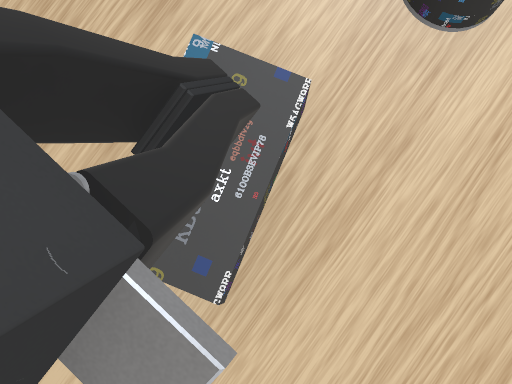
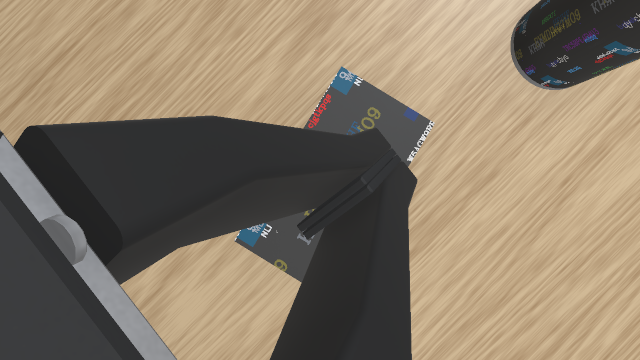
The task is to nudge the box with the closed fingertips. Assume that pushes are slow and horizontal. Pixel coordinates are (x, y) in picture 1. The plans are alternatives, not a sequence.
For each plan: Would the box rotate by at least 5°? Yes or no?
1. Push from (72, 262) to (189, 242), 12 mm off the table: Yes
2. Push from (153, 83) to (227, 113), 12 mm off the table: Yes
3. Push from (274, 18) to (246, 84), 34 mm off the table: No
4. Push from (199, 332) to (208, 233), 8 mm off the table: No
